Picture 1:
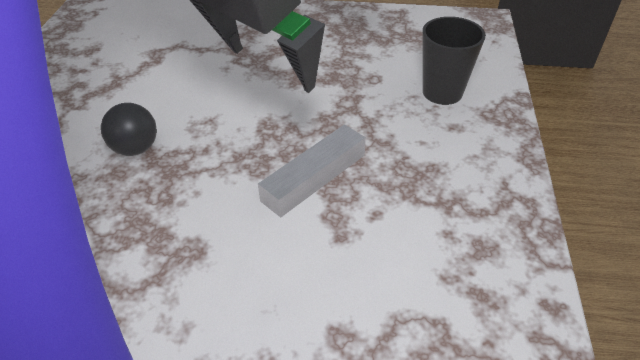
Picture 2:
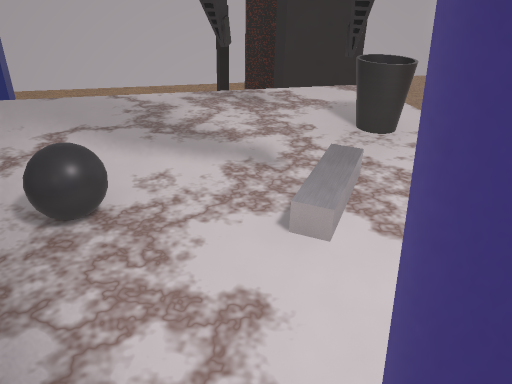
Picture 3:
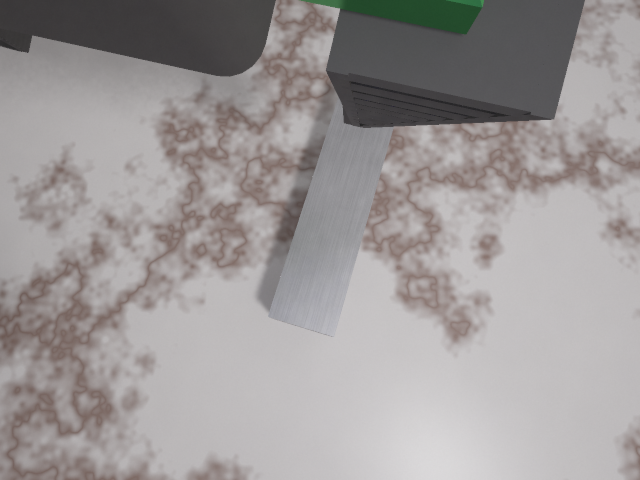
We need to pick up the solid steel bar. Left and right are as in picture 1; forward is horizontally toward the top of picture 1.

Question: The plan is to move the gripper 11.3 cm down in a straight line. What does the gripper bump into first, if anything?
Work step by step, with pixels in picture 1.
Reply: Path of the gripper's tip: [272, 68] to [280, 155]
Height above the table: 12.3 cm to 1.0 cm
After 9.5 cm, a finger hits the solid steel bar at [310, 167].
Answer: The solid steel bar
